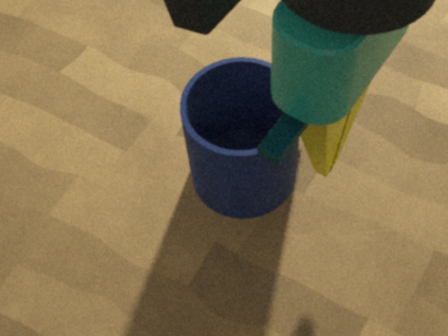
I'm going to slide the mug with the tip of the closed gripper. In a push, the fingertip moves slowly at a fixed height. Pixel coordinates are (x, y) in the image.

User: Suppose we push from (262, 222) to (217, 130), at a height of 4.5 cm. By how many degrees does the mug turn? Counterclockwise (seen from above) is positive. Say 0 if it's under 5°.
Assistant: -31
